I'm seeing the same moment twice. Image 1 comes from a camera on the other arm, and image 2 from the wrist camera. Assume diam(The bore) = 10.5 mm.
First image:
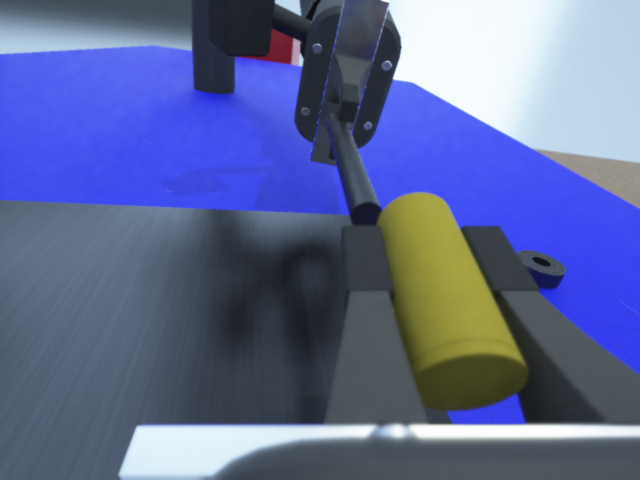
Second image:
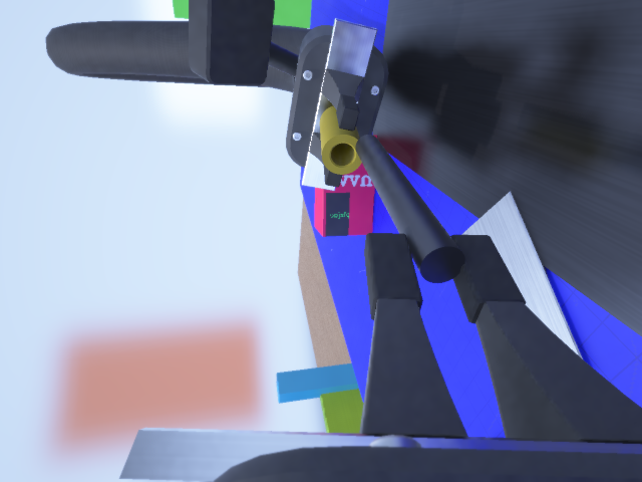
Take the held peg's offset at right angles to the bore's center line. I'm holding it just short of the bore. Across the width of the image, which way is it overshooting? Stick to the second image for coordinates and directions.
To the right.
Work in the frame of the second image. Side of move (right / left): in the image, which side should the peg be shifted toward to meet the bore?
Left
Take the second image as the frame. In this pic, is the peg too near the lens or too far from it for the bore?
Too near
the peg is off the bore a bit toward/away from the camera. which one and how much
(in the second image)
toward, 5.7 mm
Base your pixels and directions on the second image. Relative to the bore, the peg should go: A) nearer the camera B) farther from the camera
B
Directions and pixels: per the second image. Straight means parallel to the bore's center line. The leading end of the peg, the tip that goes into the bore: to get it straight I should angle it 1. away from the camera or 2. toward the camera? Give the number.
2
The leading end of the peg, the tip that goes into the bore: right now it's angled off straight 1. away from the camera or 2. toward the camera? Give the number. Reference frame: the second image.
1
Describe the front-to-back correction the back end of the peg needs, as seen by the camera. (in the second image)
Leaning away from the camera
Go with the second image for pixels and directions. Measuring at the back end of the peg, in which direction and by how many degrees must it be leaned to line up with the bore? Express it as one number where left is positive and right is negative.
+5°
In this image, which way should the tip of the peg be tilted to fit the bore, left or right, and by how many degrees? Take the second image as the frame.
Right, 5 degrees
